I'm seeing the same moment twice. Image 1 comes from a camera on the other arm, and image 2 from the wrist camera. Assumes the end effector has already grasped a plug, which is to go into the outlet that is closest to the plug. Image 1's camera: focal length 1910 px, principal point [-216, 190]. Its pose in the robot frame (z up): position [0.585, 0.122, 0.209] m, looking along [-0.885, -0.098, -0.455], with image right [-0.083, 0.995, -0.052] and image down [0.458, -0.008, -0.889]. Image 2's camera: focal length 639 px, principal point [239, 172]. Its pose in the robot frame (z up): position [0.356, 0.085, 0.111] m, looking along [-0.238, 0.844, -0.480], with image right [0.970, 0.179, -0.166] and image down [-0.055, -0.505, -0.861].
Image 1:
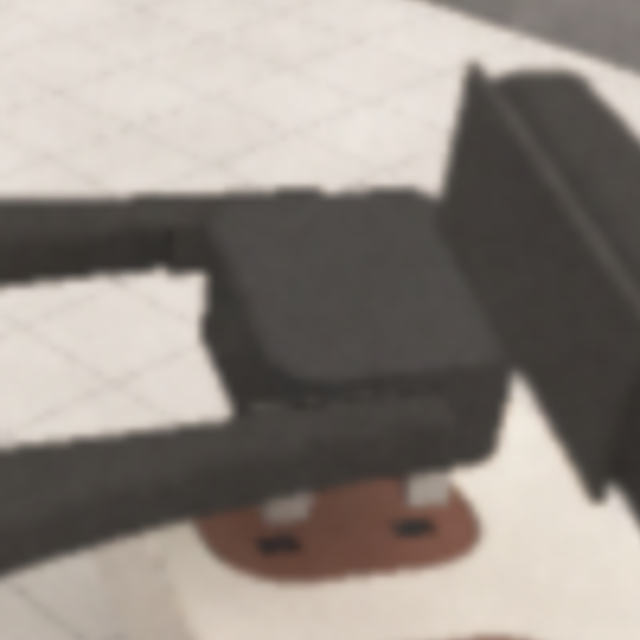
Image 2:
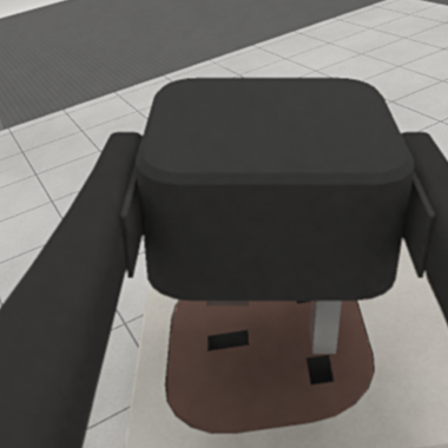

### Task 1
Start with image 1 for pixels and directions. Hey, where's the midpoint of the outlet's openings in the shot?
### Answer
[323, 500]

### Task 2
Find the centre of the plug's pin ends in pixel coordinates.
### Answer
[331, 461]

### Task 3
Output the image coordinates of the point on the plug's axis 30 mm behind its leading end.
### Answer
[353, 317]

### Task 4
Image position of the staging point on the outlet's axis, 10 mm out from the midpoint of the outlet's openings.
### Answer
[327, 449]

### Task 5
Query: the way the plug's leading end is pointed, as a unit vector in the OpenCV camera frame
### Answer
[0.06, 0.80, 0.60]

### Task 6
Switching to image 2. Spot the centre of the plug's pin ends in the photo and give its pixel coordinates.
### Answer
[266, 300]

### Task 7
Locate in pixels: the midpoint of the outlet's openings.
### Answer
[264, 334]

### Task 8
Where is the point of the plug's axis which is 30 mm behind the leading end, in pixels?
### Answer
[270, 165]

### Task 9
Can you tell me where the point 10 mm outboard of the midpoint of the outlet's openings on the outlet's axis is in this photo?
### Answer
[257, 296]

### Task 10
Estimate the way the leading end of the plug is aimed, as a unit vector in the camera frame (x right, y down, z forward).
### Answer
[0.00, 0.86, 0.51]

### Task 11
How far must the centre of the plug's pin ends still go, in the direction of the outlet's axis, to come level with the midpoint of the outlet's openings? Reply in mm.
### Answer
9 mm

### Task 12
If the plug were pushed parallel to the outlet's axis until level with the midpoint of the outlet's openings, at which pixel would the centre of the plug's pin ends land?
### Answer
[272, 333]

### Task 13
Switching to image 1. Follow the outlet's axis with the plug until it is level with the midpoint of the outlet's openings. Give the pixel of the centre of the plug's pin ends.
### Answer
[327, 506]

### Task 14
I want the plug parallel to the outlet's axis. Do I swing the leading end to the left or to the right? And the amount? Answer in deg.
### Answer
Right, 2 degrees

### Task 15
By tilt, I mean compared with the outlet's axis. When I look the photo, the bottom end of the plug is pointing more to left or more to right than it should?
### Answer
left

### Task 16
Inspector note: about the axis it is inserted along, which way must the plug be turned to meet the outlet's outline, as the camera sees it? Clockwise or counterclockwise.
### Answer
counterclockwise

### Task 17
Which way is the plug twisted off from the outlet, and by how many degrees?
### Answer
Clockwise, 2°

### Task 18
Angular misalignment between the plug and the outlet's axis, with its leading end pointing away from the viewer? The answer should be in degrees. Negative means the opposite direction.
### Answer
9

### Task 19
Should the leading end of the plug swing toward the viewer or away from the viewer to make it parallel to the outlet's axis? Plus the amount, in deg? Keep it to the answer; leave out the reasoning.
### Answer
Toward, 9 degrees

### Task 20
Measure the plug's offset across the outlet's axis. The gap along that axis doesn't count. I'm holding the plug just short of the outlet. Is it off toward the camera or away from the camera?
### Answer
It's off toward the camera.

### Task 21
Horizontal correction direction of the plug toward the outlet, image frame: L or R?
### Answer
L

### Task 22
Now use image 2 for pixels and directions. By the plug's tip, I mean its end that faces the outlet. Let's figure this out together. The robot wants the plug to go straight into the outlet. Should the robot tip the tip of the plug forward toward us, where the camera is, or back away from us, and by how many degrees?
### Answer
Forward toward us, 2 degrees.

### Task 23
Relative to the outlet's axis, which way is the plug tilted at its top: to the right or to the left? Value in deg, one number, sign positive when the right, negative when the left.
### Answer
9

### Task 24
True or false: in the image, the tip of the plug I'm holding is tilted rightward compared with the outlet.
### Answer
False
